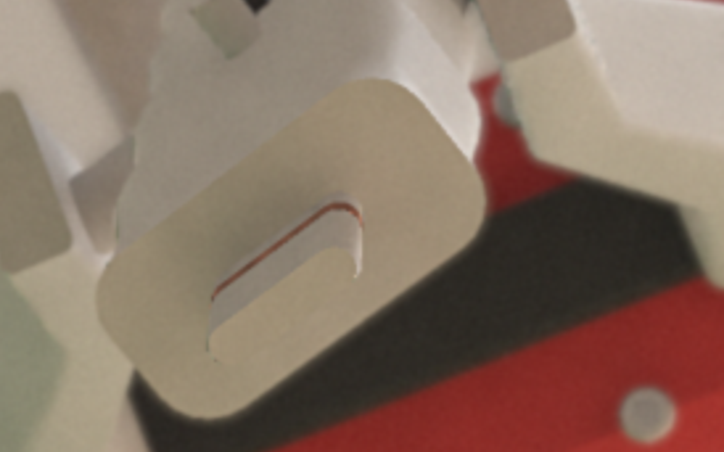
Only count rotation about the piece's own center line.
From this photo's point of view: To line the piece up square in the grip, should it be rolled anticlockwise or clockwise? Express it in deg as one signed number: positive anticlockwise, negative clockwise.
-16
